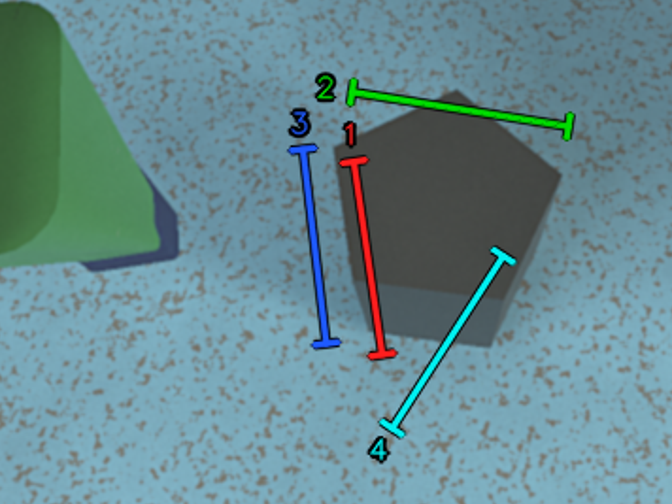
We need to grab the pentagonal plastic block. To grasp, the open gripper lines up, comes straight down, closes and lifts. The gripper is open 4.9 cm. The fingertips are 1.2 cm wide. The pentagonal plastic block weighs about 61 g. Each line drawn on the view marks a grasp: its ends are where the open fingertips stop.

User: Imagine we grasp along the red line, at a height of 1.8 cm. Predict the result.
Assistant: It's held firmly, and lifts cleanly.
